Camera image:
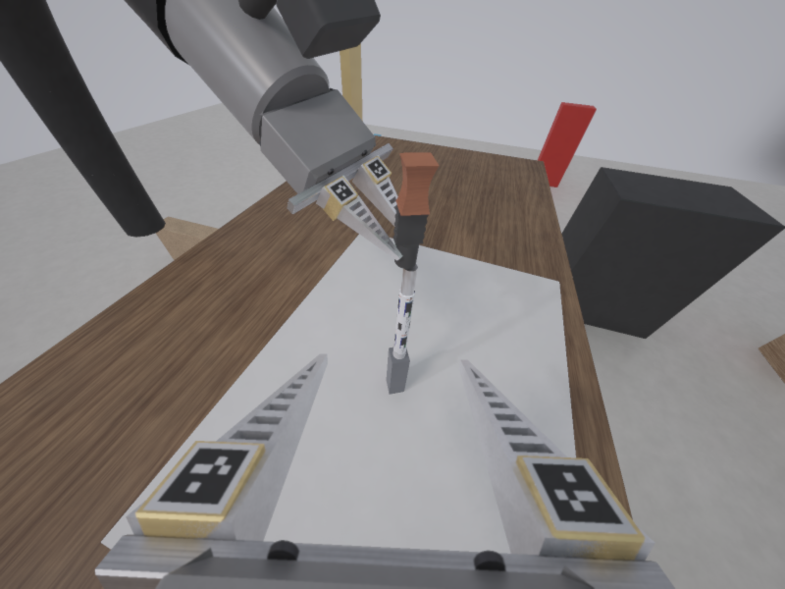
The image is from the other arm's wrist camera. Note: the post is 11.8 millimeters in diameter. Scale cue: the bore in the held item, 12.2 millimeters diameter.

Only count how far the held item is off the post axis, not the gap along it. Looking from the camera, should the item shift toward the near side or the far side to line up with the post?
Near side

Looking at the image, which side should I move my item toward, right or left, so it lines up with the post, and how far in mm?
Right, 4.6 mm

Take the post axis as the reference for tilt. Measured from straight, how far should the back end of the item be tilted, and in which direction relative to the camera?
3°, away from the camera

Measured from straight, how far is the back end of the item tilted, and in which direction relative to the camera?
3°, toward the camera

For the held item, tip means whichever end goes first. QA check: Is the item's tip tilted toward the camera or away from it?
The tip is tilted 3° away from the camera.
